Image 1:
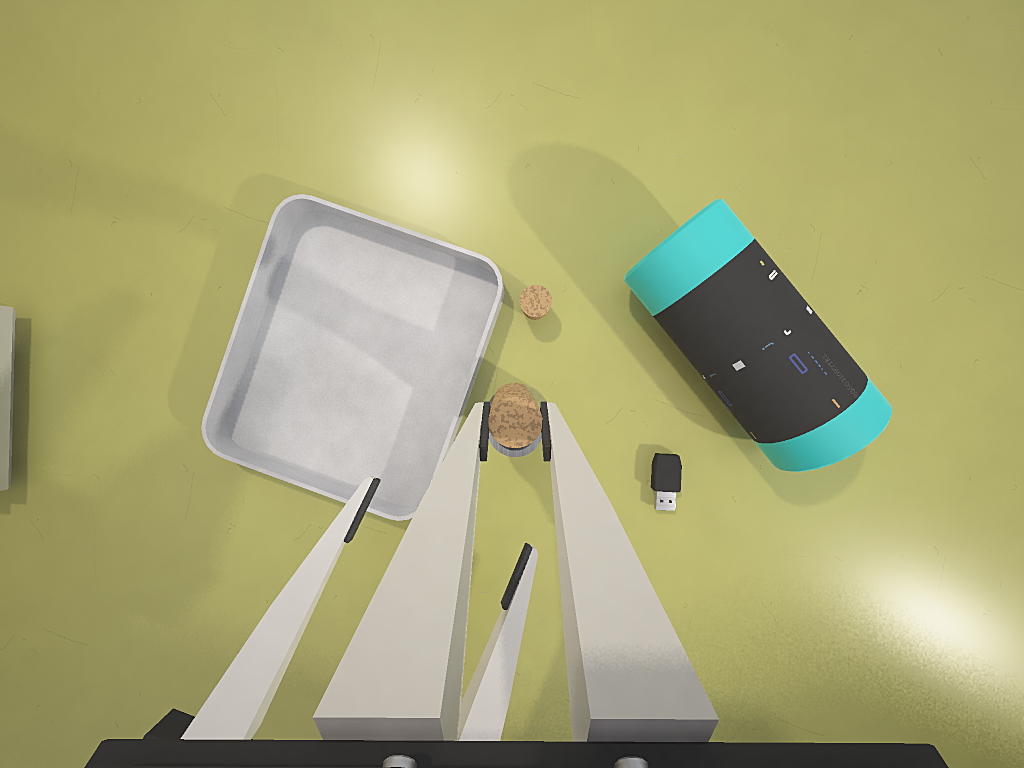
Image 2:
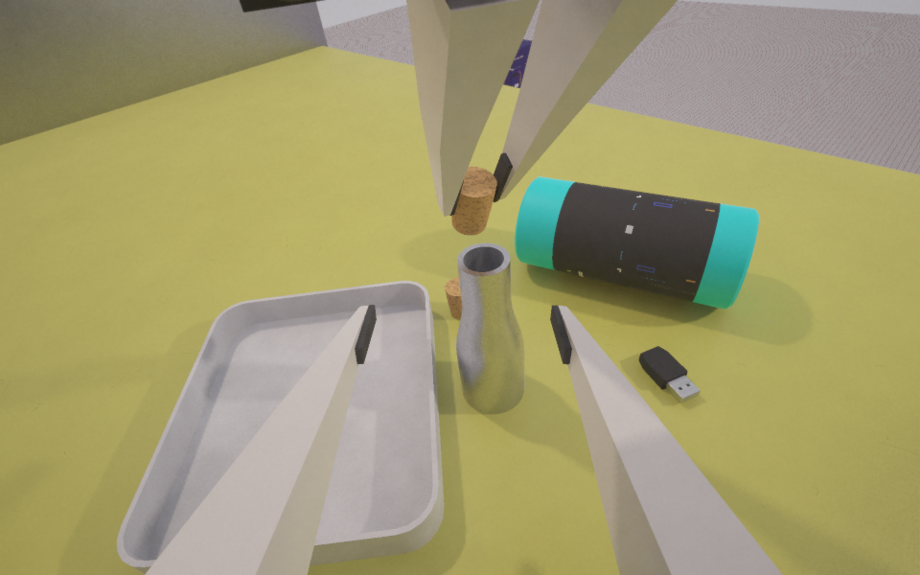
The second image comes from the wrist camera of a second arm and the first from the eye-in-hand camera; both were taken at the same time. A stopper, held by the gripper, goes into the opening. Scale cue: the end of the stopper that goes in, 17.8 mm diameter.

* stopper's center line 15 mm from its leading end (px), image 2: (472,197)
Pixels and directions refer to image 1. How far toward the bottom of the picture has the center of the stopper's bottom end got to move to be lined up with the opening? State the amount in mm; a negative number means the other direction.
12.2
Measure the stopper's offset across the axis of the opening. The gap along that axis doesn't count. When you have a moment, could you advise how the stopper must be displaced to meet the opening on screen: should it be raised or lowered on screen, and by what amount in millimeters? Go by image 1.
Lowered, 12.2 mm
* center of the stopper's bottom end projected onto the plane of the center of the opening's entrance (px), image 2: (471,245)
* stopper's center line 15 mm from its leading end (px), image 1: (514,414)
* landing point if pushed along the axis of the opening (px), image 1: (514,400)
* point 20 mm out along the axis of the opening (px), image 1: (513,434)
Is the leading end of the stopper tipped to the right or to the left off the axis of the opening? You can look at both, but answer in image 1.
left
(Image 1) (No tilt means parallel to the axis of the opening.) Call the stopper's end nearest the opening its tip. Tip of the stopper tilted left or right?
Left
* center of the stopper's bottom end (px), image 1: (513,401)
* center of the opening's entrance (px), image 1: (515,428)
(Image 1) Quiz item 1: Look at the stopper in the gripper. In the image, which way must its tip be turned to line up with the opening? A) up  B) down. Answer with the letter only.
B
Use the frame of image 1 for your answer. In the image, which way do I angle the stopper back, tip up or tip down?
Tip down
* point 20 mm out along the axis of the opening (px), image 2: (480,221)
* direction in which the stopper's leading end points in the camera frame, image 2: [-0.07, 0.58, 0.81]
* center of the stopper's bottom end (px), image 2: (469,222)
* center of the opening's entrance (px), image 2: (483,258)
